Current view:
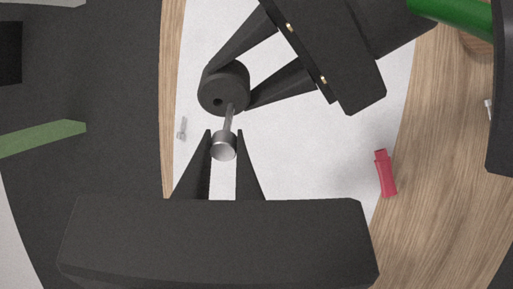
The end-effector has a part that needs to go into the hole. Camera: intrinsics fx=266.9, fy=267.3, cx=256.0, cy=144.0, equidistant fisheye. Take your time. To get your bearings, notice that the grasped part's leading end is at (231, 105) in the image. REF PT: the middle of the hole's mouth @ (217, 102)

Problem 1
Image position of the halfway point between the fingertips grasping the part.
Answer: (224, 138)
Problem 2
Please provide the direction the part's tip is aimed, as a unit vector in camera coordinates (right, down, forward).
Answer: [0.04, -0.69, 0.73]
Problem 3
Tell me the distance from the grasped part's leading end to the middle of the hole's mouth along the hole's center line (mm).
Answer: 2.8 mm
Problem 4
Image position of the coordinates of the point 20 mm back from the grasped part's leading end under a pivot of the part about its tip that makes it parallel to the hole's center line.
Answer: (229, 129)
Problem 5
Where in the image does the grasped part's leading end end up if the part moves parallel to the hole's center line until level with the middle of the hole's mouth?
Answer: (231, 102)
